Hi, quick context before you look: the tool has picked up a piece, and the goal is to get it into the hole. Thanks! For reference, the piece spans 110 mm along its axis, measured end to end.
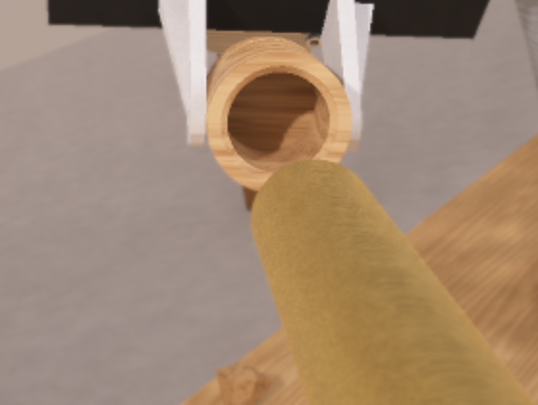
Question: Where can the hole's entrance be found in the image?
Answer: [279, 124]
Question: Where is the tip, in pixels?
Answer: [312, 218]
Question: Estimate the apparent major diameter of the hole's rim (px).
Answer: 104 px
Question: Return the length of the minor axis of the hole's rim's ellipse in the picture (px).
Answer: 99 px
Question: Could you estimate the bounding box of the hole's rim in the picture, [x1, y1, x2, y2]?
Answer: [227, 73, 331, 173]
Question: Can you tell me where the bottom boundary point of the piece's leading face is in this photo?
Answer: [309, 276]
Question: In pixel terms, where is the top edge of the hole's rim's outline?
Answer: [281, 73]
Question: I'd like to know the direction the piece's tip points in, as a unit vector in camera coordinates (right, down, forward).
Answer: [0.03, -0.24, 0.97]
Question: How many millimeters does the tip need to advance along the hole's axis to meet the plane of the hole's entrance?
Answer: Hard to tell when looking along the axis: probably 40 to 66 mm. A side view would settle it.
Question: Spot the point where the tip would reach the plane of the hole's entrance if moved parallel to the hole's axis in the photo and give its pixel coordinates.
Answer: [276, 152]
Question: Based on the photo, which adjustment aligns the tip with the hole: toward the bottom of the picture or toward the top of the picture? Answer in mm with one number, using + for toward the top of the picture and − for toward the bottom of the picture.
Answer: +7
